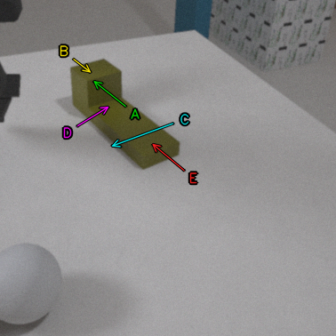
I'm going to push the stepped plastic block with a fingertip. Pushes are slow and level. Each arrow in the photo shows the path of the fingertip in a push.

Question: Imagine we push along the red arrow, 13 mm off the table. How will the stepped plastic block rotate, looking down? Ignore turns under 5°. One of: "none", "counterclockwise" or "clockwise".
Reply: none
